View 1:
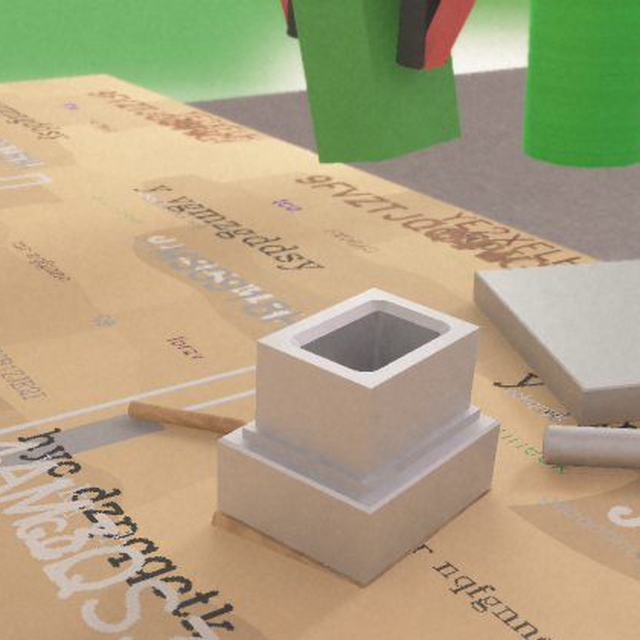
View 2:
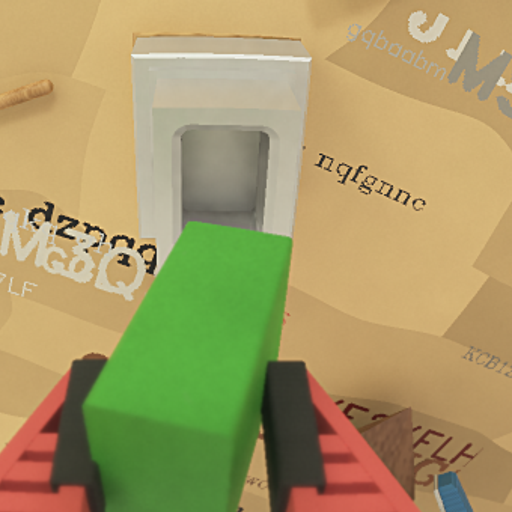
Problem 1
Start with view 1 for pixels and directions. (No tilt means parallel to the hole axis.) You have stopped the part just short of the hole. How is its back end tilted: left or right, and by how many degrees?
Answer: Left, 13°

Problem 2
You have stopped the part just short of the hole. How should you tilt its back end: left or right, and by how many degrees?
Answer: Right, 13°

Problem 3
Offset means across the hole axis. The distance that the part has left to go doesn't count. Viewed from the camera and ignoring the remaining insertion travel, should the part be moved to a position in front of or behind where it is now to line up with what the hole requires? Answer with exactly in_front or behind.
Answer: in_front

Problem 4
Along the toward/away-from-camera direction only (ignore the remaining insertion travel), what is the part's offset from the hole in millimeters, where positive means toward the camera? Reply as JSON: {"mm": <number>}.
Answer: {"mm": -2}

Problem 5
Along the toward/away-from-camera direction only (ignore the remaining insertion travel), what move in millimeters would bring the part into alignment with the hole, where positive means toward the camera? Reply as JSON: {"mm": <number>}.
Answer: {"mm": 2}

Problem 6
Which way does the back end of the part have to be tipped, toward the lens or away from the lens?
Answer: Toward the lens

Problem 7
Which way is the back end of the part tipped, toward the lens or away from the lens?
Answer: Away from the lens

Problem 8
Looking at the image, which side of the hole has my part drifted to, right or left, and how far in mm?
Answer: Right, 1 mm
